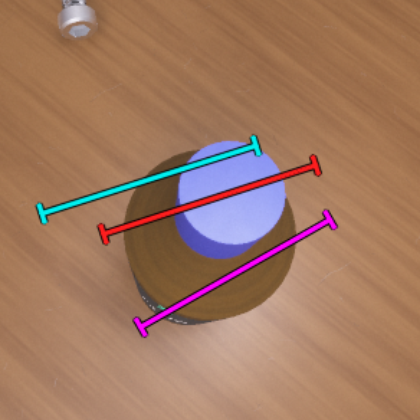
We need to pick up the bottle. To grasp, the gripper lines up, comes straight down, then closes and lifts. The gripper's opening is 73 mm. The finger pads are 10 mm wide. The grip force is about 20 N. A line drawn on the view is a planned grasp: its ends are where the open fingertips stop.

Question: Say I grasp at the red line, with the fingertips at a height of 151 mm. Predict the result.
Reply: It's held firmly, and lifts cleanly.
